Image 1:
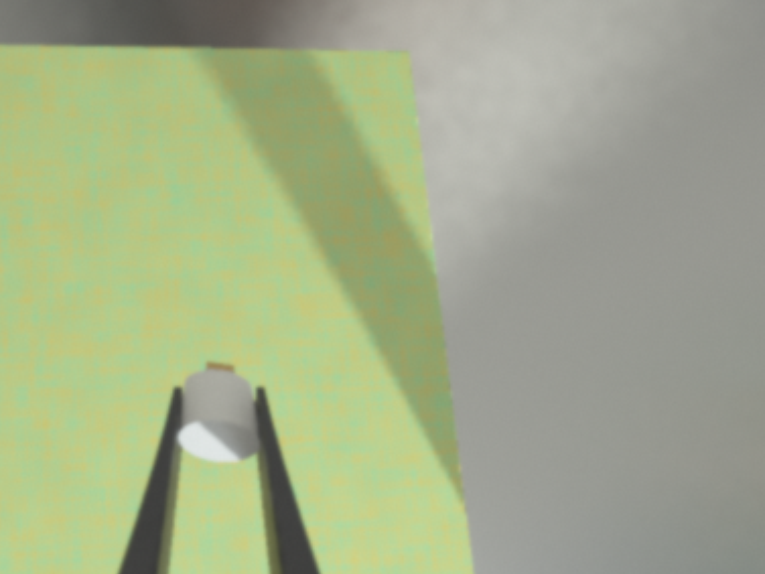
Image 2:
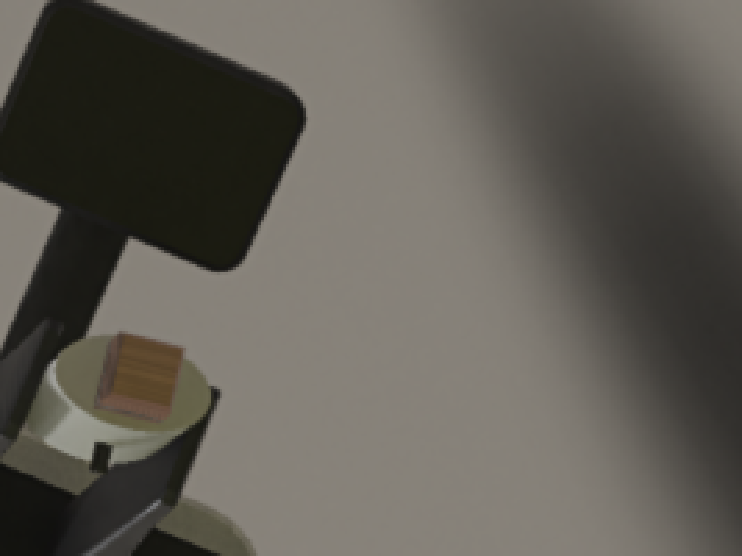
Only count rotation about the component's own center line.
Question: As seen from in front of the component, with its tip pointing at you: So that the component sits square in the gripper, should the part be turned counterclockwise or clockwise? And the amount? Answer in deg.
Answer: clockwise, 9°

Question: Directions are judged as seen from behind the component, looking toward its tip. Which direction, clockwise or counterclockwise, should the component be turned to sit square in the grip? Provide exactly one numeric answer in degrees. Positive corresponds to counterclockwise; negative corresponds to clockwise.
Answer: 9

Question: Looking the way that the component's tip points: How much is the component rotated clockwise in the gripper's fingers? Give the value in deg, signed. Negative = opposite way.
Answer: 9

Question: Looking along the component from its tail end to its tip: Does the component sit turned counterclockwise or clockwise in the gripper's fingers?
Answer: clockwise
